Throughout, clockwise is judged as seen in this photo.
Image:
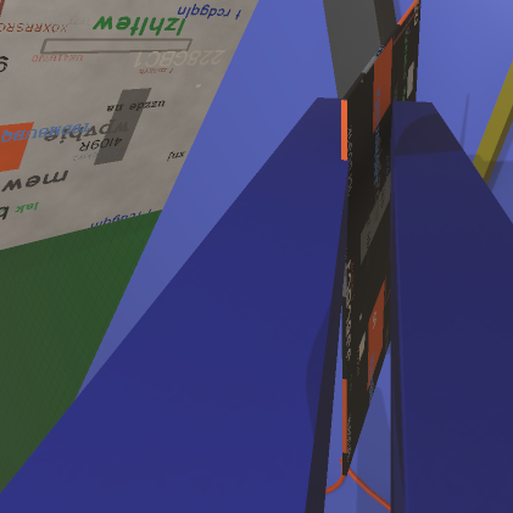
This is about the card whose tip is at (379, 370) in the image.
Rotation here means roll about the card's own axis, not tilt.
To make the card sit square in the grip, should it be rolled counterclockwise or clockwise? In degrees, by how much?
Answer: Counterclockwise, 14.4°
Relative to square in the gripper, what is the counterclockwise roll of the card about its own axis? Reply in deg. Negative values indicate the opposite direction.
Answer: -14.4
